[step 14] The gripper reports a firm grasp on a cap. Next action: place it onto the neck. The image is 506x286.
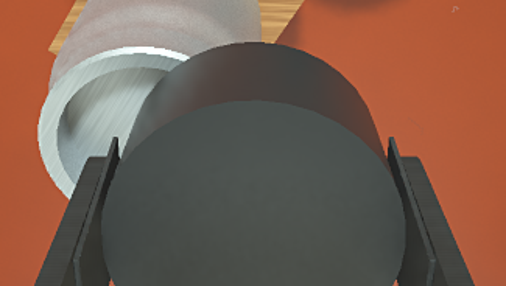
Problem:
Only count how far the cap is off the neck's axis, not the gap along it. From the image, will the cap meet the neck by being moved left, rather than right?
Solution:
Yes
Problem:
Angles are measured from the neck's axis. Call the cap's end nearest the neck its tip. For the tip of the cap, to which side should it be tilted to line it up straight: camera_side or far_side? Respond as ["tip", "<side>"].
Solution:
["tip", "camera_side"]
